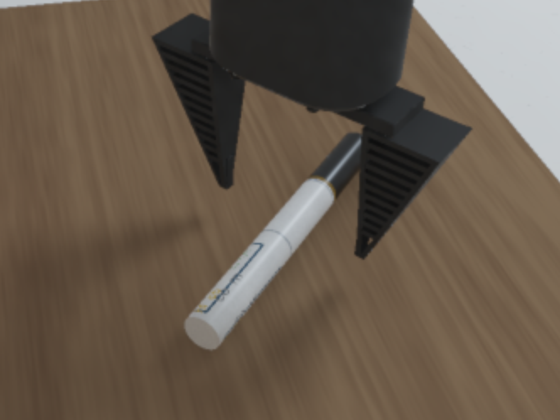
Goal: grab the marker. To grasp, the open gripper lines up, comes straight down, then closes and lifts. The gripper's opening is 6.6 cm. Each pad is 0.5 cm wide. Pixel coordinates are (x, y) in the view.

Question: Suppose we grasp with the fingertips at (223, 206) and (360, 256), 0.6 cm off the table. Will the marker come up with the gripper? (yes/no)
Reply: yes
